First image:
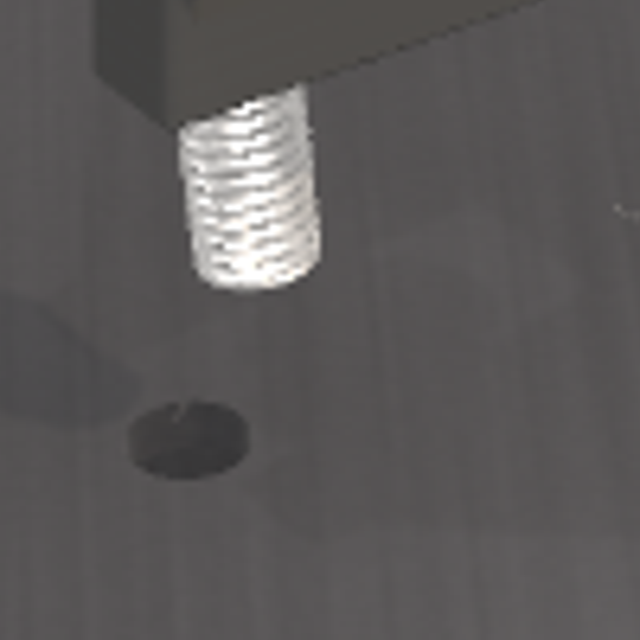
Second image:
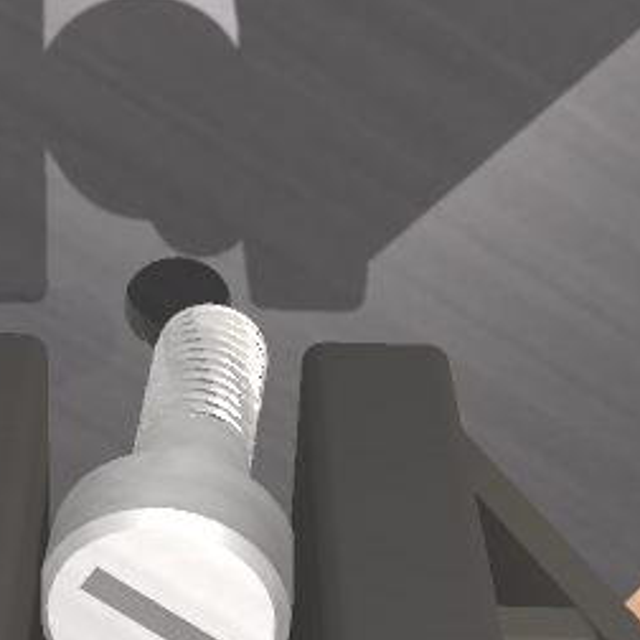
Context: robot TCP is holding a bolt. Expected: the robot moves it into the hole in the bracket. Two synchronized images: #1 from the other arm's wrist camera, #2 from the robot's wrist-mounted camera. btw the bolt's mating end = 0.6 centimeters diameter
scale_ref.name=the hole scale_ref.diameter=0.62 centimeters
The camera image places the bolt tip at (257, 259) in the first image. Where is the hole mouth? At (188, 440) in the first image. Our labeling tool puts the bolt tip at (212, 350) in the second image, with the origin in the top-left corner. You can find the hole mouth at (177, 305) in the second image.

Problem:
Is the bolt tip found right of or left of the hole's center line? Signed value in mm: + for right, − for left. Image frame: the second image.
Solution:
2
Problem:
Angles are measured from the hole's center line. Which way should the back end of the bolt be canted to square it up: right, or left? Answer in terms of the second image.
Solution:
It should be canted right.
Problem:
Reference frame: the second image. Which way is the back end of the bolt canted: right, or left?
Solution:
It's canted left.
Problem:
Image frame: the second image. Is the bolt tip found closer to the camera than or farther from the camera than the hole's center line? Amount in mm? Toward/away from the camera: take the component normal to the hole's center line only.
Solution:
closer, 3 mm
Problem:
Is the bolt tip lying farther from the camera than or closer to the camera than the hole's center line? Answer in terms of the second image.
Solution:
closer
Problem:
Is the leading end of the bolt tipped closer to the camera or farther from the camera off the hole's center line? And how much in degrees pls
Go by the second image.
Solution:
closer, 0.2°
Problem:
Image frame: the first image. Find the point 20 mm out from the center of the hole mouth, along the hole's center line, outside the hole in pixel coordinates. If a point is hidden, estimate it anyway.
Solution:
(168, 83)
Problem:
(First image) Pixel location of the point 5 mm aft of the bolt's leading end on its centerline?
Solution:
(247, 164)
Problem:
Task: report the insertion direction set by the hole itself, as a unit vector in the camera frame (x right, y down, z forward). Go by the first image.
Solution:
[0.10, 0.72, 0.68]
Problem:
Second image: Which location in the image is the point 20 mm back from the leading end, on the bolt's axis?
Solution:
(168, 580)
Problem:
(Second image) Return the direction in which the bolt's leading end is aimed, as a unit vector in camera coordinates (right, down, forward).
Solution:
[0.12, -0.64, 0.76]
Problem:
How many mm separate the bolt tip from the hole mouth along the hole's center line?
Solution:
10 mm
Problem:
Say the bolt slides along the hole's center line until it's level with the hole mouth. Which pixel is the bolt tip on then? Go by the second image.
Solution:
(212, 257)
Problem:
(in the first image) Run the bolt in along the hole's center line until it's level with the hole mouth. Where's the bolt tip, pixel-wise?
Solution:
(265, 434)
